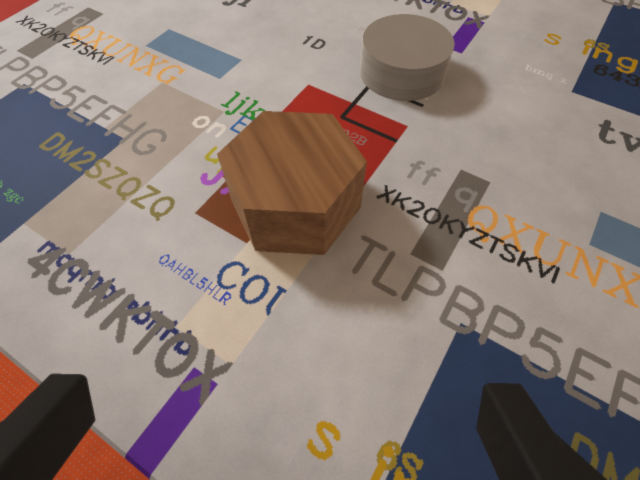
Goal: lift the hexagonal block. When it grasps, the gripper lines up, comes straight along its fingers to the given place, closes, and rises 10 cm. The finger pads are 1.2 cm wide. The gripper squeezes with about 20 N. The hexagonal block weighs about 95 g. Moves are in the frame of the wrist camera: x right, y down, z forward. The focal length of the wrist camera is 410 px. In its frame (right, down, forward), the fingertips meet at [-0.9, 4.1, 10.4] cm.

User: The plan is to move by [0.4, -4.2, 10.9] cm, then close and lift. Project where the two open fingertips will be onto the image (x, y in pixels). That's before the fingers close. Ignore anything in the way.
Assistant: [217, 236] and [405, 239]

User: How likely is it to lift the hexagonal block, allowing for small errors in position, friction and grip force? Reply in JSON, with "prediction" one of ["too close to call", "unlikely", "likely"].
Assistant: {"prediction": "unlikely"}
